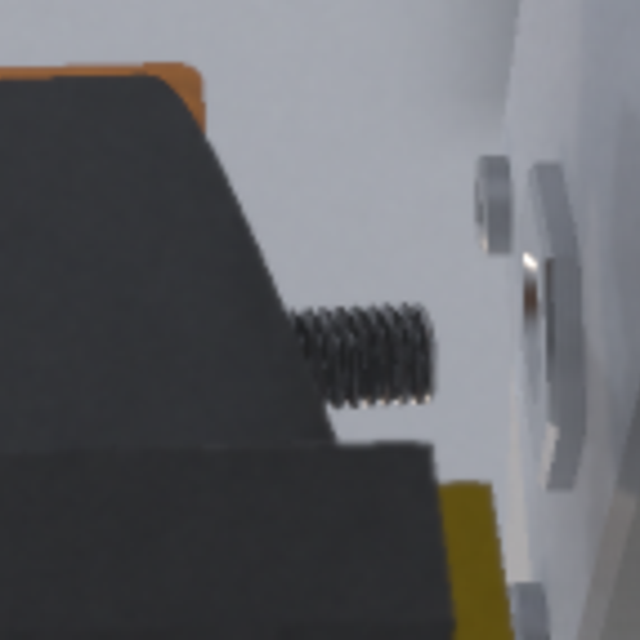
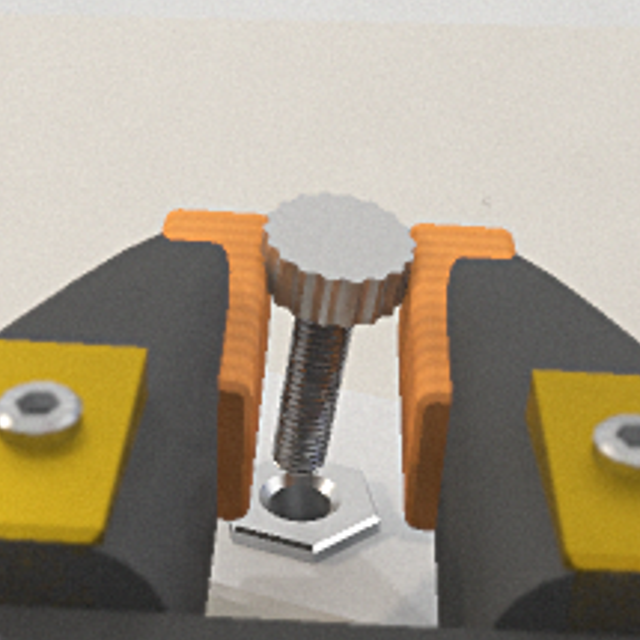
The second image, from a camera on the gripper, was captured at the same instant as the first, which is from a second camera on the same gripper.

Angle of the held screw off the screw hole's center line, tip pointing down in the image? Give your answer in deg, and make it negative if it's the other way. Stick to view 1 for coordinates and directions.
-2.8

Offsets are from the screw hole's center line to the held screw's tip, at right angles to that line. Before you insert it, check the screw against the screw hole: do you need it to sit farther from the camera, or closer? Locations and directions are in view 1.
Farther

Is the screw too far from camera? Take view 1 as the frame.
No

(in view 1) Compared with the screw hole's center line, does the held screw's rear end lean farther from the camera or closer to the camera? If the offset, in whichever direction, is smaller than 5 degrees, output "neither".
closer

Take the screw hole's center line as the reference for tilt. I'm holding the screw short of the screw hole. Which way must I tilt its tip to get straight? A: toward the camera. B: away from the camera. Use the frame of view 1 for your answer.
A

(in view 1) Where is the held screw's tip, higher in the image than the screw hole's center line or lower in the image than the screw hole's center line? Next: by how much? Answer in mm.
lower, 1 mm
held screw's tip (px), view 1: (425, 353)
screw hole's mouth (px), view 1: (531, 324)
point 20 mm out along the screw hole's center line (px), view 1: (124, 324)
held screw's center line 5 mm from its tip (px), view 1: (325, 358)
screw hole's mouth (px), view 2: (300, 496)
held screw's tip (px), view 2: (298, 458)
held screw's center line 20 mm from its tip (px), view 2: (332, 278)
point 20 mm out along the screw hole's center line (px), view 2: (310, 305)
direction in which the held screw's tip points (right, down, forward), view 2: [-0.16, 0.74, 0.65]
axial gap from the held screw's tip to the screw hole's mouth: 5 mm
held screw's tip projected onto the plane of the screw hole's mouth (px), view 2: (295, 505)
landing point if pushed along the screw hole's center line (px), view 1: (534, 353)

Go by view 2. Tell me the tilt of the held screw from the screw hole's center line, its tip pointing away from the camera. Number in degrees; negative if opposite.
9.1

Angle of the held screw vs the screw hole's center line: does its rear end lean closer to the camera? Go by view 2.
yes

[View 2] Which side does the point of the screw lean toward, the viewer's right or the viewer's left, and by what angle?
The viewer's left, 5.7°
